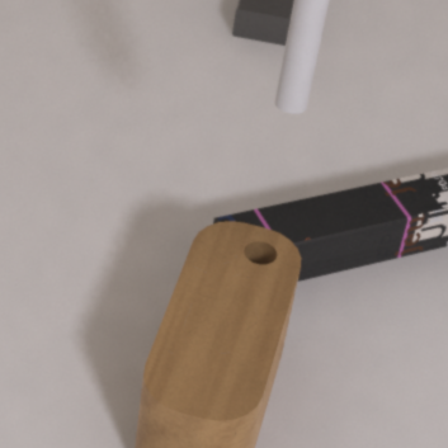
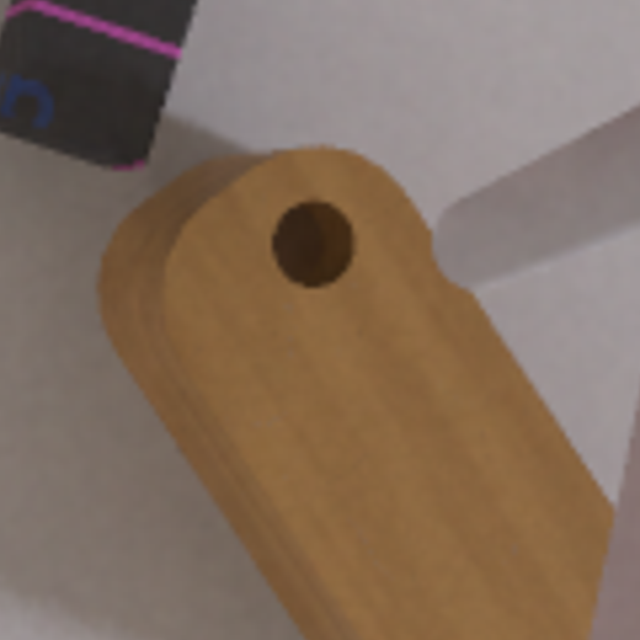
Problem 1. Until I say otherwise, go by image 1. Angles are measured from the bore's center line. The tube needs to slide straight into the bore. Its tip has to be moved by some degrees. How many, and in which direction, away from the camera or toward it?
8 degrees, away from the camera.
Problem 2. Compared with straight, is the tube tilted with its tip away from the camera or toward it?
It's tilted with its tip toward the camera.
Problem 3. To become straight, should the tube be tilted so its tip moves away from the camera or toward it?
It should be tilted so its tip moves away from the camera.
